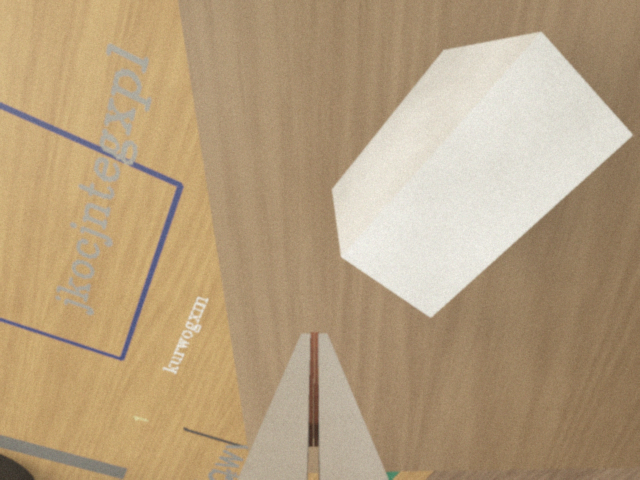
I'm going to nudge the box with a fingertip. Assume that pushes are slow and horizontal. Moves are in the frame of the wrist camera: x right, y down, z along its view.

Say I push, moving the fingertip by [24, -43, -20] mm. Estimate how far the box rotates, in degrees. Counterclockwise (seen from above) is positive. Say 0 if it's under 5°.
-9
